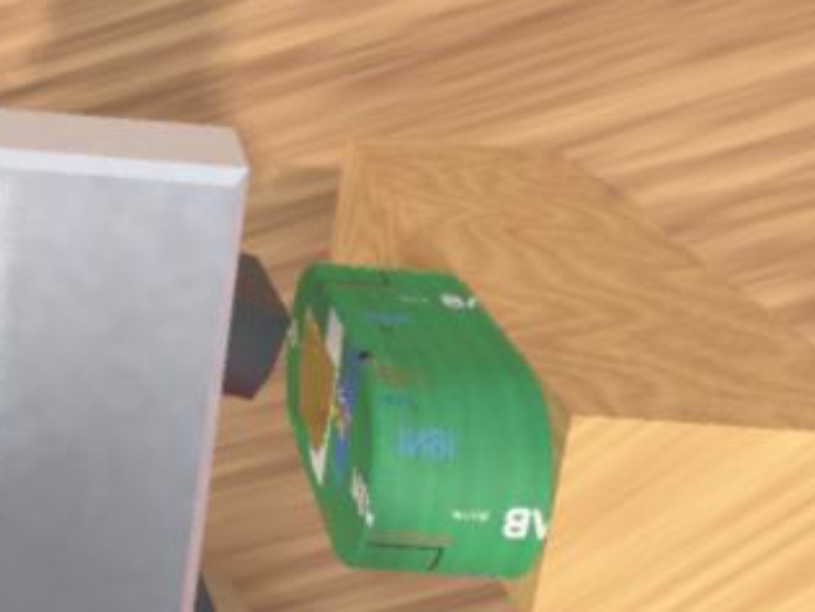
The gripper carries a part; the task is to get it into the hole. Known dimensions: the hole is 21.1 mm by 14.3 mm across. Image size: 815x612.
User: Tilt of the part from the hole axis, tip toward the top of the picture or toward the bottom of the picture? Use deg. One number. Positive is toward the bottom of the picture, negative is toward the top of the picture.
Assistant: 9

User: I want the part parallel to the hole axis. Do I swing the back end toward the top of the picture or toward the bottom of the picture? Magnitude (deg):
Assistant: 9° down

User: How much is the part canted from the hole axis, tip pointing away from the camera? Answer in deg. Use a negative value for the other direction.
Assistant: 10

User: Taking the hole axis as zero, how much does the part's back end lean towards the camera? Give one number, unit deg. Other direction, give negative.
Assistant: 10

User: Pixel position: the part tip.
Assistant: [258, 331]

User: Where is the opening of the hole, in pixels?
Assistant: [314, 384]

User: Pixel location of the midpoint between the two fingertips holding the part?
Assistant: [9, 262]

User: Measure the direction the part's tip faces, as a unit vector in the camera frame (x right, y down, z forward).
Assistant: [0.95, 0.25, 0.18]

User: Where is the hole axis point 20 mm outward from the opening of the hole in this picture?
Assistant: [166, 373]

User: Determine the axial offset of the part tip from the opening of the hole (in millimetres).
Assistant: 8.0

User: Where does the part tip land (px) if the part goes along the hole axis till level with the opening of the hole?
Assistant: [316, 335]

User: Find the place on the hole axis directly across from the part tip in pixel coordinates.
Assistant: [255, 380]
